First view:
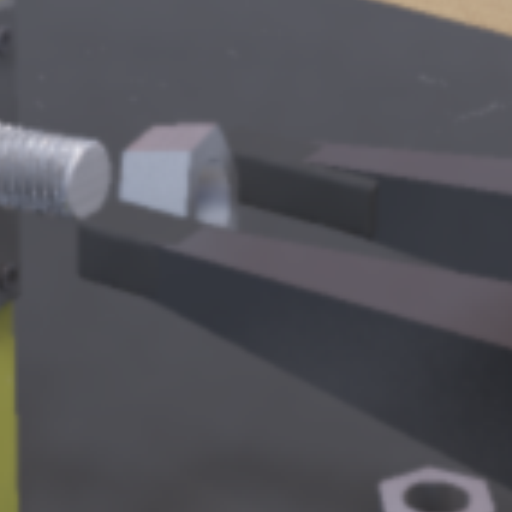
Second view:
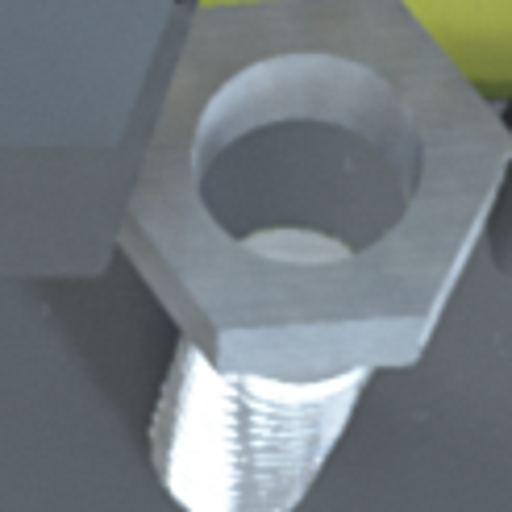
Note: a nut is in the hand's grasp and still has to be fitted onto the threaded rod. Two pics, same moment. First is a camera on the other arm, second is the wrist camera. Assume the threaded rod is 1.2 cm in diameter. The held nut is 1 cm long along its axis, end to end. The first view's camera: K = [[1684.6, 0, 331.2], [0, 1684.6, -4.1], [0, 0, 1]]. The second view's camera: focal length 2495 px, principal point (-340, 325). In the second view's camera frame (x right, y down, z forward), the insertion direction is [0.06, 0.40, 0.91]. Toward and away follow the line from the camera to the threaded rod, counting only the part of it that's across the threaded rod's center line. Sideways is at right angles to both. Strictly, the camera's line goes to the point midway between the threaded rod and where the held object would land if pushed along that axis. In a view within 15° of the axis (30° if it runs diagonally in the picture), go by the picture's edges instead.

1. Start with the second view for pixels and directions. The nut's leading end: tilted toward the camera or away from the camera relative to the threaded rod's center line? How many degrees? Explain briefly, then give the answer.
If it were straight, the nut would be seen about 28° from end-on
It's seen about 19° from end-on
Its tail end leans 28 - 19 = 9° toward the camera, so its leading end points away from the camera
So: 9 degrees away
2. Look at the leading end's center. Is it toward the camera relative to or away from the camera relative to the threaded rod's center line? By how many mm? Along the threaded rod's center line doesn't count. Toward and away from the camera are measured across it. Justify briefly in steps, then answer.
The second view: leading end at (299, 216), threaded rod at (294, 307)
The first view: leading end at (147, 201), threaded rod at (89, 181)
Let g be the gap along the axis, d the offset away from the second view's camera, and s the offset to the right in the second view
s ≈ -1.8 mm
In the second view it looks 5.1 mm out along the axis: 0.44 g + 0.9 d + 0.01 s = 5.1
In the first view it looks 8.6 mm out along the axis: 0.85 g + 0.01 d - 0.52 s = 8.6
Solving: g = 9.0 mm, d = 1.3 mm
So: 1.3 mm away
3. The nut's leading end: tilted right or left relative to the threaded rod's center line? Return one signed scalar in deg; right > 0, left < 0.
5
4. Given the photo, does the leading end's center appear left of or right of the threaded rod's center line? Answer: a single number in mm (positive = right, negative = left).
-1.8
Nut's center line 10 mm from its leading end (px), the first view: (211, 201)
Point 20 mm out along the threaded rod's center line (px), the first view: (210, 204)
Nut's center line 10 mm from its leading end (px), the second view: (306, 158)
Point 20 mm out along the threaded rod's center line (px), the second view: (357, 159)
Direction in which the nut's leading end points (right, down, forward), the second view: [0.20, 0.28, 0.94]
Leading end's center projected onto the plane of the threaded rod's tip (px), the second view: (273, 280)
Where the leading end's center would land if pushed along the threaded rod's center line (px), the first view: (94, 191)
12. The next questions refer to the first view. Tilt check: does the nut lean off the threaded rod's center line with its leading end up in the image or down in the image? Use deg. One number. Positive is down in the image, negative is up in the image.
10
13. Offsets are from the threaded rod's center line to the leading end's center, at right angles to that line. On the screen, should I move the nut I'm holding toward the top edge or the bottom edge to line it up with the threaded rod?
top
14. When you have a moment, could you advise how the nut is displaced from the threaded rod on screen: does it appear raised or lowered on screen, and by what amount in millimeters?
Lowered, 1.2 mm
